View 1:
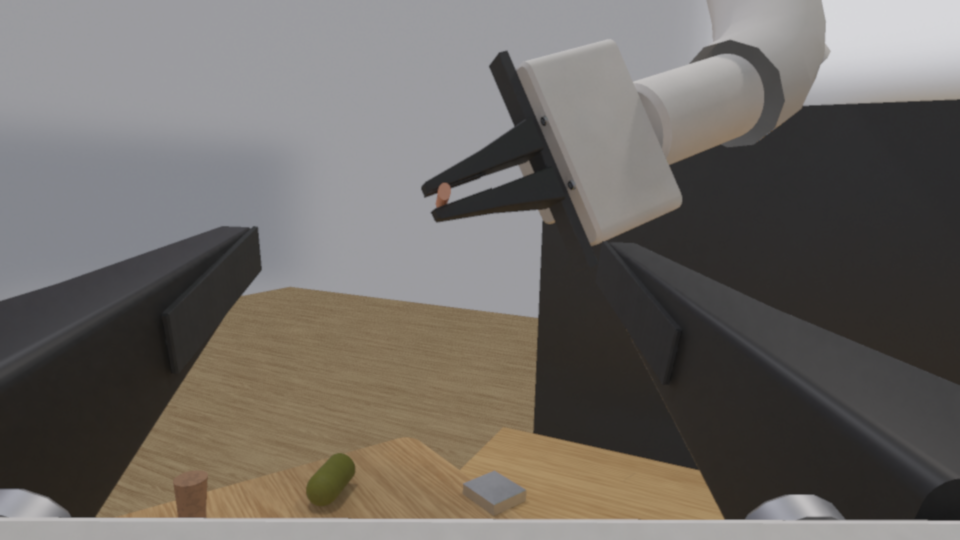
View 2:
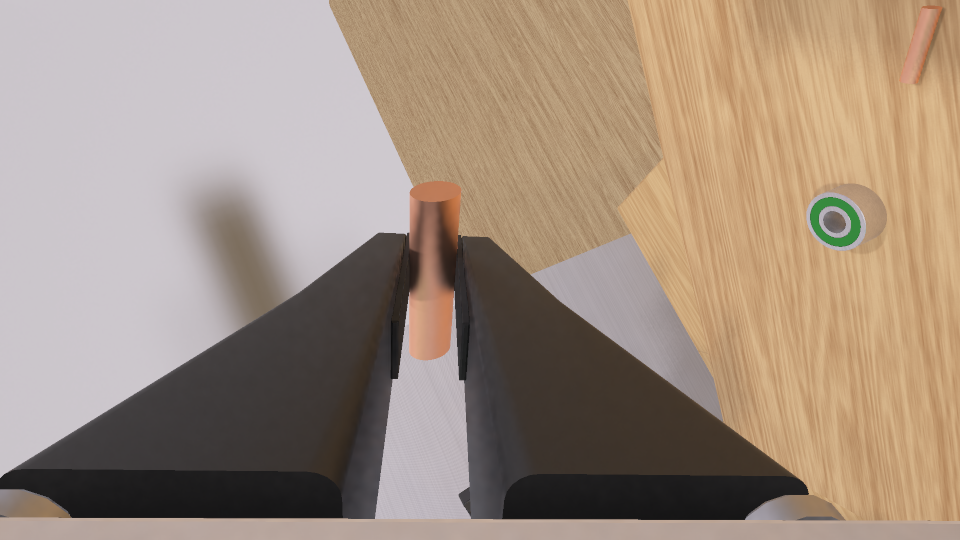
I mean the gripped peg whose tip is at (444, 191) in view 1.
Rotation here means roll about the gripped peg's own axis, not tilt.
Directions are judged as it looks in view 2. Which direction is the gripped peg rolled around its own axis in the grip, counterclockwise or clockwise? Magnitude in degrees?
25° counterclockwise

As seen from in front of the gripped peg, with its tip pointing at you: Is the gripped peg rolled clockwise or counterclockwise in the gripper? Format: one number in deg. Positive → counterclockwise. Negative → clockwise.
-25

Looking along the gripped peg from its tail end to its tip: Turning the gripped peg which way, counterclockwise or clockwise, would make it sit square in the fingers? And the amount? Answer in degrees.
25° clockwise

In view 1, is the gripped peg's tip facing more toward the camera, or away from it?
toward
